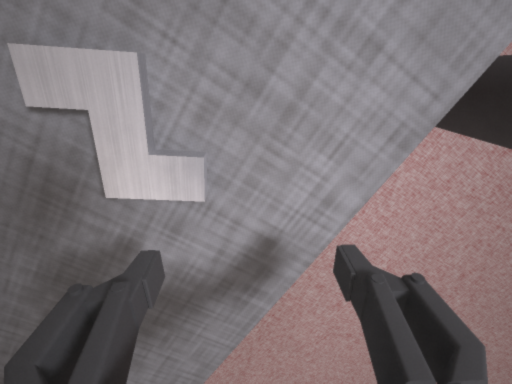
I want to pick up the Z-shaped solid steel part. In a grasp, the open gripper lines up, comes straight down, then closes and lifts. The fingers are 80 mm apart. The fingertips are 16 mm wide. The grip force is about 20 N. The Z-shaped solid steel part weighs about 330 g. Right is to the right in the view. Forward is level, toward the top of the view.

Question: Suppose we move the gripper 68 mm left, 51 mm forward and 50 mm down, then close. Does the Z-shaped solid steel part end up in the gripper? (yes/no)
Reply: yes

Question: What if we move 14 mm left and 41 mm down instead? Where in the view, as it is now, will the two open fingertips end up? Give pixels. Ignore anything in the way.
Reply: [158, 218] and [290, 215]

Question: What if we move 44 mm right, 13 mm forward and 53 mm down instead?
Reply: [255, 189] and [379, 186]
